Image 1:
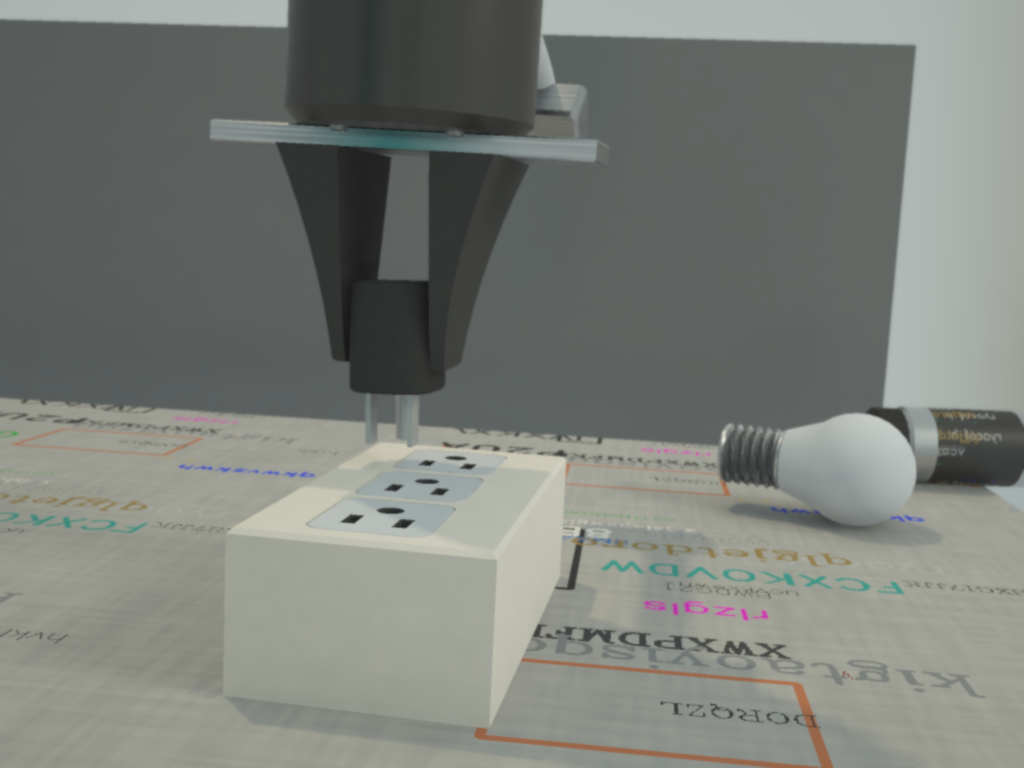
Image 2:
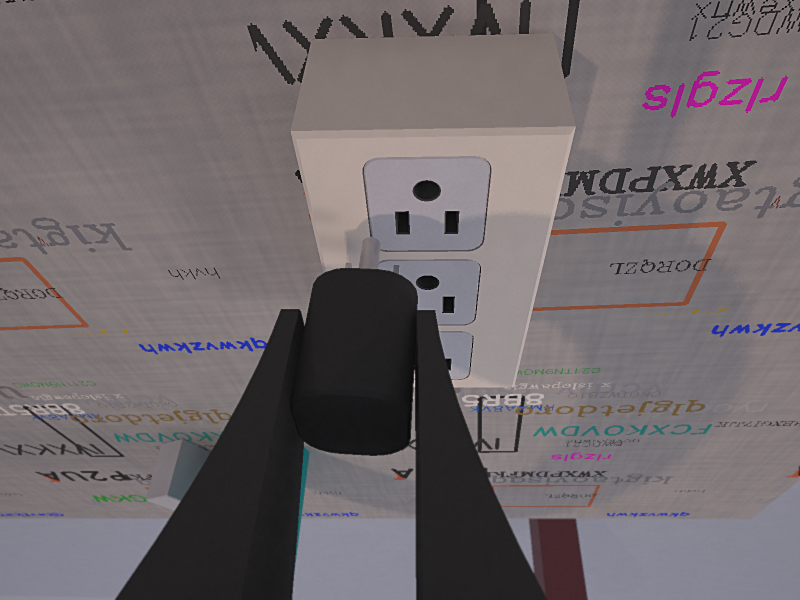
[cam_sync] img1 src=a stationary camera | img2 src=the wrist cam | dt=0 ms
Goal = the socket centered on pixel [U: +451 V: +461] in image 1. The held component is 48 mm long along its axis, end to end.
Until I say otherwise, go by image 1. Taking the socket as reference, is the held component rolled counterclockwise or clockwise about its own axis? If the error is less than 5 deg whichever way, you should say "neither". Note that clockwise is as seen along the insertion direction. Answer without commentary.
neither
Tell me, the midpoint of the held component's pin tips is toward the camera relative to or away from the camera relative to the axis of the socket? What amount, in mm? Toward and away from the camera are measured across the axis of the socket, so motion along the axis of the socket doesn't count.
Toward, 7.2 mm
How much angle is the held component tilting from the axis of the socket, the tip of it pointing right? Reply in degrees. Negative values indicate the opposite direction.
1
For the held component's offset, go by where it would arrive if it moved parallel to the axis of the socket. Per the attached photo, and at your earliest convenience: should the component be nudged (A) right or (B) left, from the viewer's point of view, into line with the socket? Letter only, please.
A
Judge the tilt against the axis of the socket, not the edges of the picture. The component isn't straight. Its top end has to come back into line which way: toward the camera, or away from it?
toward
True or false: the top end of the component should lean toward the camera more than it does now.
True
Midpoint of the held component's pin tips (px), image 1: (397, 442)
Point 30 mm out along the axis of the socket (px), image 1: (455, 364)
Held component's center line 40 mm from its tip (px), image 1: (399, 308)
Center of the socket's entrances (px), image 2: (426, 208)
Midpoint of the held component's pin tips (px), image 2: (372, 257)
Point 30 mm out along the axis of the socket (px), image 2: (426, 304)
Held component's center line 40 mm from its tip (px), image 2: (355, 393)
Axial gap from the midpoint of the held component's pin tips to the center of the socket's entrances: 6.8 mm
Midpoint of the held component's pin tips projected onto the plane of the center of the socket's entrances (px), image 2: (373, 238)
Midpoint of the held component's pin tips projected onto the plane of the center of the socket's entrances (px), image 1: (396, 464)
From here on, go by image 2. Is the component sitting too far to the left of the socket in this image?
Yes
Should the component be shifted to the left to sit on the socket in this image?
No
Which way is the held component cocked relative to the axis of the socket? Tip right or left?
Right
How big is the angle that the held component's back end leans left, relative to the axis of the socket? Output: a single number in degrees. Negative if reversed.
2
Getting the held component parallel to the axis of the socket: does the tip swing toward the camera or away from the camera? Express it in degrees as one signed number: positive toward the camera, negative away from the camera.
1
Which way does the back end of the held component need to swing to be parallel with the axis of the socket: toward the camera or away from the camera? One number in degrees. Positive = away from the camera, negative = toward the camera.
1
